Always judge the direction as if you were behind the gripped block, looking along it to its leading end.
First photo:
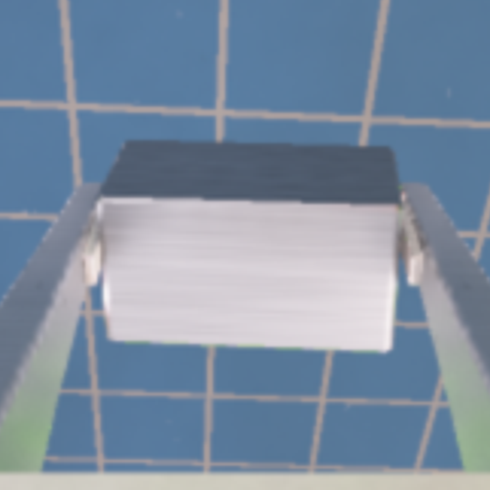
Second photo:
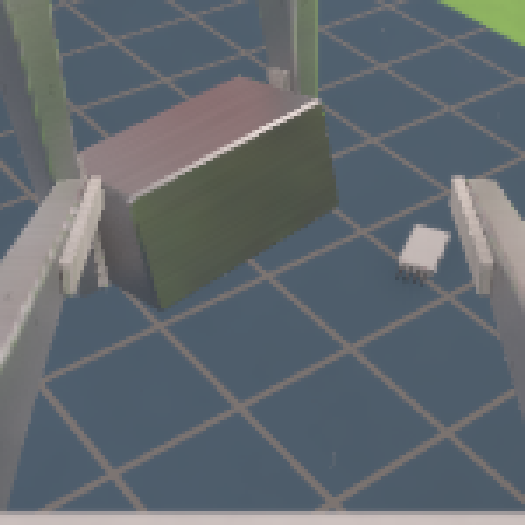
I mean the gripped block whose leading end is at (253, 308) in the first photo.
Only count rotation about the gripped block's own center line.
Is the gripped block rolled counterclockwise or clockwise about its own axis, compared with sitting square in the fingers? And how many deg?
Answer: 4.1 degrees clockwise
